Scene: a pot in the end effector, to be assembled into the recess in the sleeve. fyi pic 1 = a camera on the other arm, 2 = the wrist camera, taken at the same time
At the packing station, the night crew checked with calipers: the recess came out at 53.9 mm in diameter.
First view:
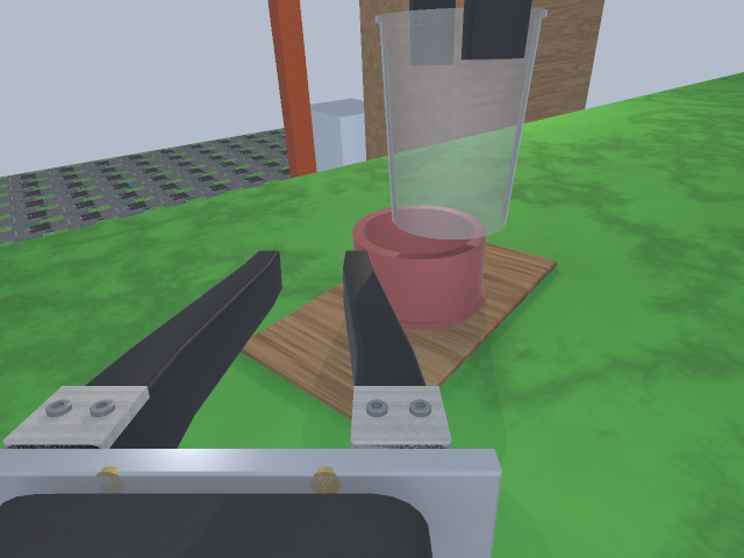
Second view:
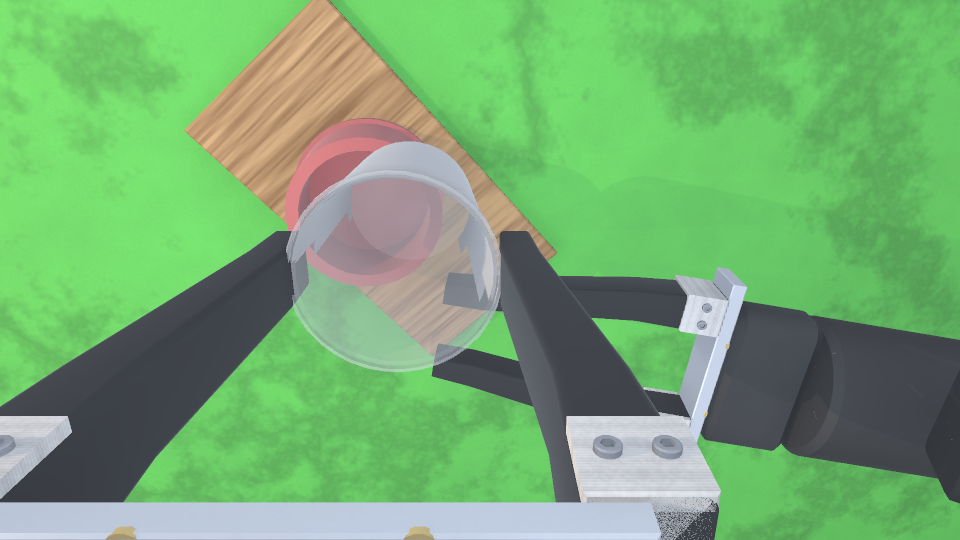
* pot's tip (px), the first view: (448, 219)
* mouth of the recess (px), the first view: (418, 228)
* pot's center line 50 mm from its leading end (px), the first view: (454, 96)
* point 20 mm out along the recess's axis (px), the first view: (419, 189)
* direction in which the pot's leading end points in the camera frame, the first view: [0.02, 0.90, 0.44]
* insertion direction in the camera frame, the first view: [0.04, 0.87, 0.50]
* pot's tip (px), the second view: (410, 203)
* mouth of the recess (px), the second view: (364, 215)
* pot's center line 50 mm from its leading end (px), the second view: (401, 244)
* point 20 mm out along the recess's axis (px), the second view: (361, 231)
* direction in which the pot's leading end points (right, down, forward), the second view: [-0.05, -0.36, 0.93]
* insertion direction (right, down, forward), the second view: [-0.10, -0.39, 0.92]
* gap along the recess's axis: 12 mm
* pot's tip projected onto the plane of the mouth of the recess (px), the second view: (410, 195)
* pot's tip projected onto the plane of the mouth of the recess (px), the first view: (446, 243)

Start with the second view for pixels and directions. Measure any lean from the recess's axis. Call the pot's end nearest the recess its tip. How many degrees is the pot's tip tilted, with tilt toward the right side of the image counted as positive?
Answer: 3°

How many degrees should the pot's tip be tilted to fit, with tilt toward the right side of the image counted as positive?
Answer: -3°

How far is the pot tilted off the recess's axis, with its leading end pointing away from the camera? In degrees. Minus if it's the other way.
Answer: 1

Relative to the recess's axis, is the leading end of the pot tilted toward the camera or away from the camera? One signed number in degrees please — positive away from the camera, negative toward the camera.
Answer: 1

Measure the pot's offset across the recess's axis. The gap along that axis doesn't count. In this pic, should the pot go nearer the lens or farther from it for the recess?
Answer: Farther

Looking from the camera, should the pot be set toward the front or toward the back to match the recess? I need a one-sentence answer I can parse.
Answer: It should be set toward the back.
